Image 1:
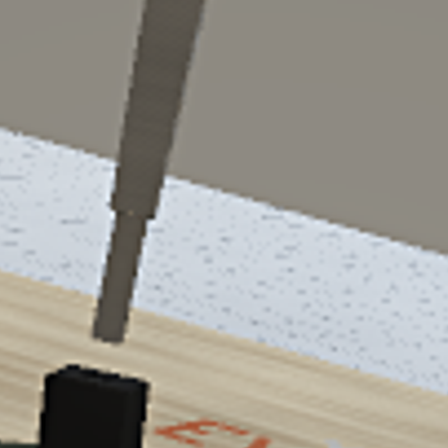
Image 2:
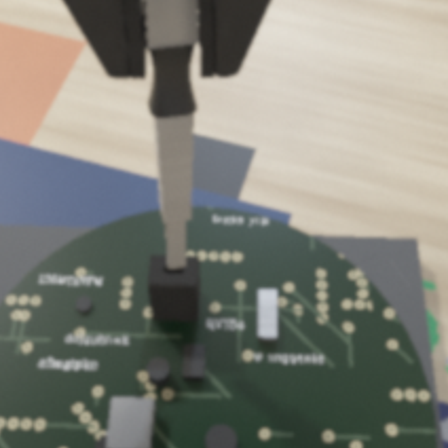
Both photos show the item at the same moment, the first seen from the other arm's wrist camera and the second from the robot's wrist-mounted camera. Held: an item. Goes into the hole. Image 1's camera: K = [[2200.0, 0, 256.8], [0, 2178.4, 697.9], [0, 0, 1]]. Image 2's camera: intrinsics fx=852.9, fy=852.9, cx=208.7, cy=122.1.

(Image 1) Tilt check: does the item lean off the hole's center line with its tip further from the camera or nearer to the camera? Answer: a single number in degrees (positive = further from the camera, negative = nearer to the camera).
-11

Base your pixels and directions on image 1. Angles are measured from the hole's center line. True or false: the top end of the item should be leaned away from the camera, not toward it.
False

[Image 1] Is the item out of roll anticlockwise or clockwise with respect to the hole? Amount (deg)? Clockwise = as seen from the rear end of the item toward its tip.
Unclear from this view: somewhere between 9° clockwise and 21° anticlockwise. I'd look again from closer, or from another side.

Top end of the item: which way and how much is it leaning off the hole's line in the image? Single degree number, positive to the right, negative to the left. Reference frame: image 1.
4°

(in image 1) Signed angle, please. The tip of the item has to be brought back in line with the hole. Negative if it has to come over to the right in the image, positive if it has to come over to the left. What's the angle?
-4°

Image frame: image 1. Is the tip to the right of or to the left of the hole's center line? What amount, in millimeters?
right, 0.3 mm

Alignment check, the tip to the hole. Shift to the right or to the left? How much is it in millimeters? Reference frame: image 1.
left, 0.3 mm

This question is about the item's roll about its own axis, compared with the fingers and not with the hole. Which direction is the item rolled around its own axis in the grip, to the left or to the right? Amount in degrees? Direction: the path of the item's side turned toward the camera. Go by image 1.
Unclear from this view: somewhere between 1° right and 31° right. I'd look again from closer, or from another side.

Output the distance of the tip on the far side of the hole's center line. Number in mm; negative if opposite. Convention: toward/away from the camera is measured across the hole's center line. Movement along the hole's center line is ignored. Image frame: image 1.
-1.6

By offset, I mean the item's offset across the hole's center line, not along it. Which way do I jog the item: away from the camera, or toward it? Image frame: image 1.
away
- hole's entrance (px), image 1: (98, 376)
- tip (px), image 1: (106, 342)
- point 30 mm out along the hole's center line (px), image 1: (134, 92)
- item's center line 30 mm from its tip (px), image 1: (164, 57)
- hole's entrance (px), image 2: (173, 269)
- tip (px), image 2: (177, 265)
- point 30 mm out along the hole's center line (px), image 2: (166, 179)
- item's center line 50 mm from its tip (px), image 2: (170, 40)
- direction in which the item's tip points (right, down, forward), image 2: [-0.01, 0.77, 0.64]
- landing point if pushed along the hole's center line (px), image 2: (177, 276)
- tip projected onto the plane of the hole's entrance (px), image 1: (101, 380)
